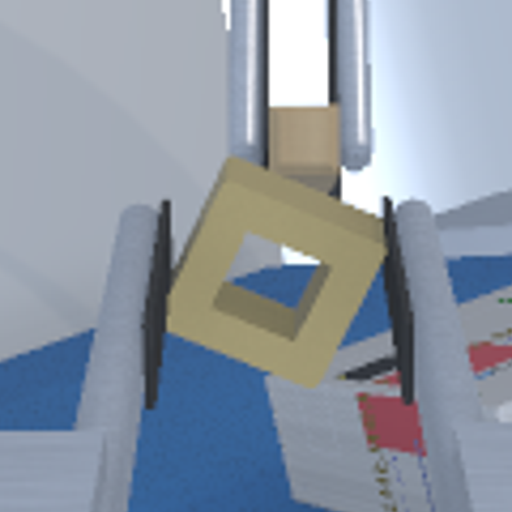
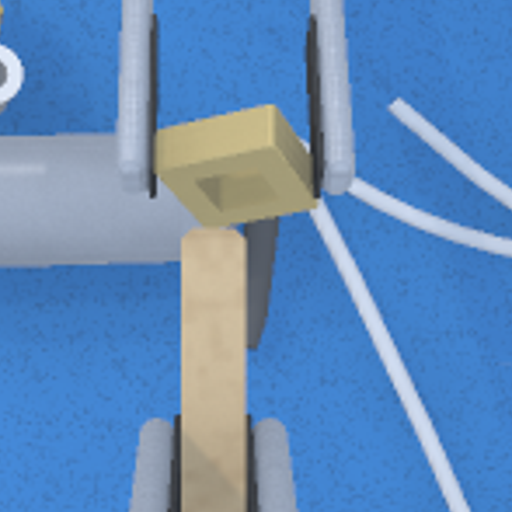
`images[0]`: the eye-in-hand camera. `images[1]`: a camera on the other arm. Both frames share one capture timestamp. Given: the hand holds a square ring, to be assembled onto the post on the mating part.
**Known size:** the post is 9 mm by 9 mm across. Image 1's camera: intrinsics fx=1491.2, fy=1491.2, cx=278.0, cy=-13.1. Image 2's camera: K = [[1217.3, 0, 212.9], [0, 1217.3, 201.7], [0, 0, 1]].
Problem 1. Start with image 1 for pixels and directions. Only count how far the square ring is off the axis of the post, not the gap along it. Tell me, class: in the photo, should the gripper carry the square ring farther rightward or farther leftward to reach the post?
It should carry it farther rightward.

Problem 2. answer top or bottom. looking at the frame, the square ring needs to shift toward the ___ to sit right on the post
top

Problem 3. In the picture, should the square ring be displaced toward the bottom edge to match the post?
No

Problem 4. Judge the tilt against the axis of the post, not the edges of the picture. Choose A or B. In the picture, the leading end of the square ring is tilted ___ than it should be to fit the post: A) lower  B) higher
B

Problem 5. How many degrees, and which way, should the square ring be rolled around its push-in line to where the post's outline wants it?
24° counterclockwise.

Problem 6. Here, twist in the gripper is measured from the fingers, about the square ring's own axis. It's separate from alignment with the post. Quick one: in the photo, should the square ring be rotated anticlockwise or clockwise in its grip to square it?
It should be rotated anticlockwise in its grip.
